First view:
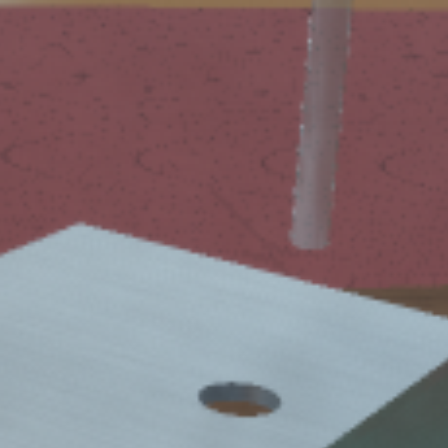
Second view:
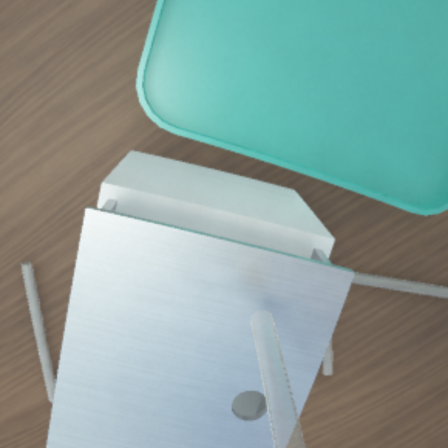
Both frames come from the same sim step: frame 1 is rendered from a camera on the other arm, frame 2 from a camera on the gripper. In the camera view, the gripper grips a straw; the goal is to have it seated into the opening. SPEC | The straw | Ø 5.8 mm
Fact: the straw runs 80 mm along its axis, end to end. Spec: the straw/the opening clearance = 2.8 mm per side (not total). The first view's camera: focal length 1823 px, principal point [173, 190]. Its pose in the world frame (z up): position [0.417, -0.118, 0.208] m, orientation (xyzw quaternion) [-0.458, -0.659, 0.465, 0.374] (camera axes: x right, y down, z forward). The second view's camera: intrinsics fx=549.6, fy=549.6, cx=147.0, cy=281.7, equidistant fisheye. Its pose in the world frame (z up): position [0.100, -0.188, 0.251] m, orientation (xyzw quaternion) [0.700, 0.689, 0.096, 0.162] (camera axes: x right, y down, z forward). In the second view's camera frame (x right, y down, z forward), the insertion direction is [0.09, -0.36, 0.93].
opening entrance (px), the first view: [239, 399]
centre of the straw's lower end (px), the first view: [309, 241]
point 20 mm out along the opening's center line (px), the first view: [251, 259]
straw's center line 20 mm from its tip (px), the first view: [321, 118]
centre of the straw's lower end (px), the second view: [261, 319]
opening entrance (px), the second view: [250, 406]
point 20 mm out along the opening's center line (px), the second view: [255, 446]
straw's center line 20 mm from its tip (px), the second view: [272, 365]
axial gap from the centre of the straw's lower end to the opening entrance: 12.2 mm
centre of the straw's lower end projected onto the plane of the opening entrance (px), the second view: [257, 301]
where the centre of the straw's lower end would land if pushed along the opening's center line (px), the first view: [302, 316]

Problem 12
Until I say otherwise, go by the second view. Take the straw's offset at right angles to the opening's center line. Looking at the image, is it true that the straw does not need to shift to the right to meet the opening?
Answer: Yes

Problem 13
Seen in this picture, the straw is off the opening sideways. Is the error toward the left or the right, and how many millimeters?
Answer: Toward the right, 7.4 mm

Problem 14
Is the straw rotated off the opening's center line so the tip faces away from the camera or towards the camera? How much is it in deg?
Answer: 7° towards

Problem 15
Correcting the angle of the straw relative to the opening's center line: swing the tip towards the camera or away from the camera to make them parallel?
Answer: away

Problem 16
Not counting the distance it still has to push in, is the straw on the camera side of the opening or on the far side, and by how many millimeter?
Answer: On the camera side, 34.1 mm.

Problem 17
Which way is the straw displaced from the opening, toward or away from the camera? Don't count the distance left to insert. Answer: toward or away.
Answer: toward

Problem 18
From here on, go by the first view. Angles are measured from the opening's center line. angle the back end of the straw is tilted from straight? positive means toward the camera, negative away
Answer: +7°

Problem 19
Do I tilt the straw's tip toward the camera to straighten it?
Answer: Yes.

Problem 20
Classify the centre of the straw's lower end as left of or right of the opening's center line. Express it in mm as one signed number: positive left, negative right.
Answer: -7.9

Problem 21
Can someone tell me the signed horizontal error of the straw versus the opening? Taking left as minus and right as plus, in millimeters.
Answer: +7.9 mm
